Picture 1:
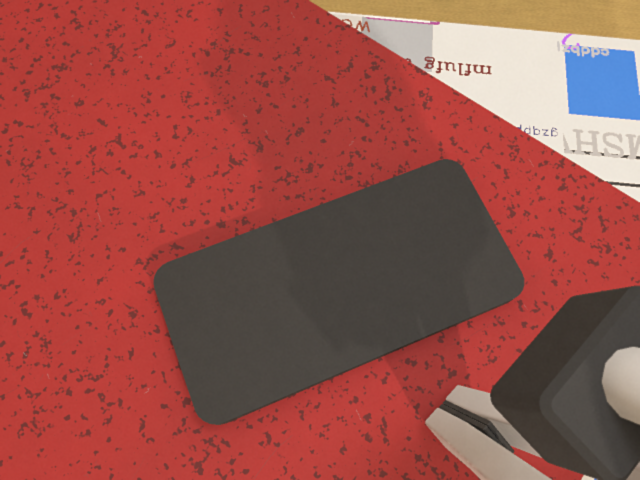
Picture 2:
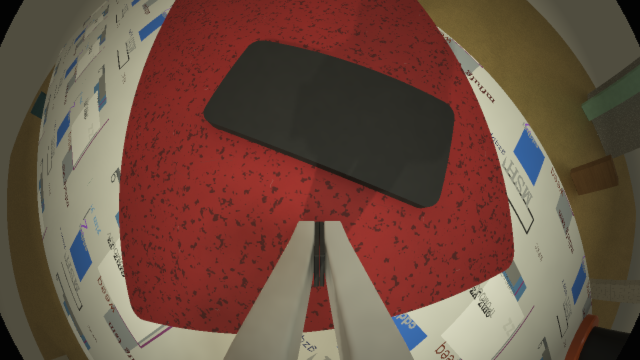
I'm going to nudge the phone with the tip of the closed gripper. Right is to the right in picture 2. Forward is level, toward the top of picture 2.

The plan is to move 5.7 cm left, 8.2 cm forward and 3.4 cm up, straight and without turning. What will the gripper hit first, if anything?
Nothing

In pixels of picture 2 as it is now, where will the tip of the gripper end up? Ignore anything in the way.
(211, 69)

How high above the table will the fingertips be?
3.9 cm
